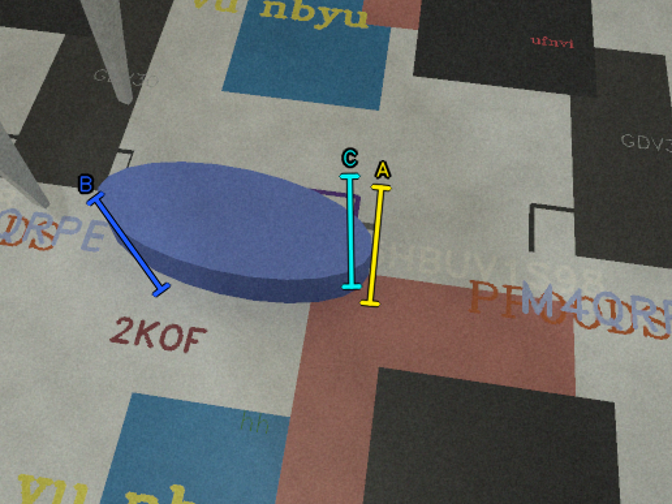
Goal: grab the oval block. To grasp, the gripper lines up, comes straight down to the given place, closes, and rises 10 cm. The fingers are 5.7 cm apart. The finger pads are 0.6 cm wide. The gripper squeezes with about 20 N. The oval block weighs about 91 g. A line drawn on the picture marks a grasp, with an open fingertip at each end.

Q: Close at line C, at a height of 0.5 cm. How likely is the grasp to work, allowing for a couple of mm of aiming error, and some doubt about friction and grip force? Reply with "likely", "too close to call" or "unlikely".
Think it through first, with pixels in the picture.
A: Open fingertips: [351, 286] and [349, 176]
Way in: a finger hits the oval block at [348, 267].
Answer: unlikely
